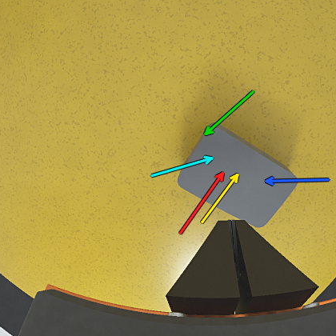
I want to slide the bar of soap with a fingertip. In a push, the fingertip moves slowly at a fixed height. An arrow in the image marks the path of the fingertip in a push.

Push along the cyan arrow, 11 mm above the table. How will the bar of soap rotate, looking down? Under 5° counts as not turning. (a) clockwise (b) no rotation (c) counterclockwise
a
